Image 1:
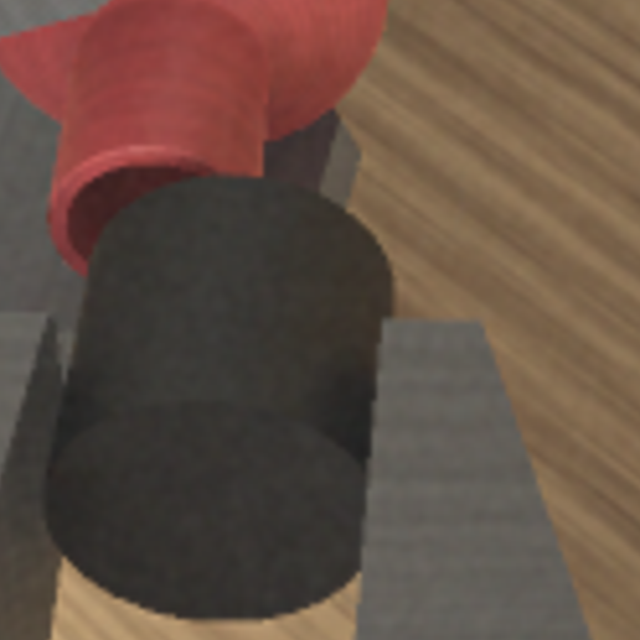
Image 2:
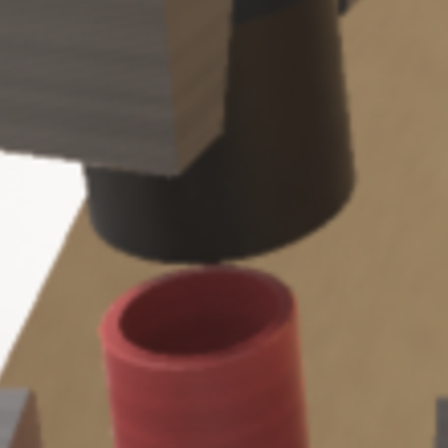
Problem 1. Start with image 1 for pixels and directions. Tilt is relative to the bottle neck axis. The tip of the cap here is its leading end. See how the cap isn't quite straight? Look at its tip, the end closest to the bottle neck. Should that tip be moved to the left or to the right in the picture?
Left
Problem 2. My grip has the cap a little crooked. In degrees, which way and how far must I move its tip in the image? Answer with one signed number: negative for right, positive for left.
2°
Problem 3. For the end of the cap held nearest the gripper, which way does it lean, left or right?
left
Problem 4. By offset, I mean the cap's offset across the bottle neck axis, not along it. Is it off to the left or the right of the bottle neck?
right
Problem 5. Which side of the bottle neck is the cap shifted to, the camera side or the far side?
The camera side, 1.6 mm.
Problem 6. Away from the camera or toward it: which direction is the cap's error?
Toward the camera.
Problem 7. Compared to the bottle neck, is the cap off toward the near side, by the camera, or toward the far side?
Toward the near side, 1.6 mm.
